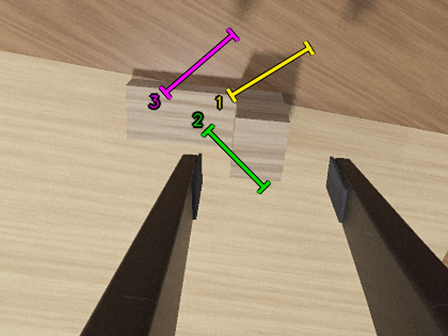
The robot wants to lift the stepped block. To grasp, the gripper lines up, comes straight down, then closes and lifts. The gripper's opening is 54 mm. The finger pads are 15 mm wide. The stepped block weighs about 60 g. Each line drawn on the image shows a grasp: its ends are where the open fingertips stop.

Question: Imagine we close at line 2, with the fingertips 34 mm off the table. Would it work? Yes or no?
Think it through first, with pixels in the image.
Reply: Open fingertips: (207, 130) and (263, 187)
Way in: clear.
The fingers overlap it by 17 mm from their tips.
They meet a corner or a slope.
That's too steep for friction to hold.
Answer: No
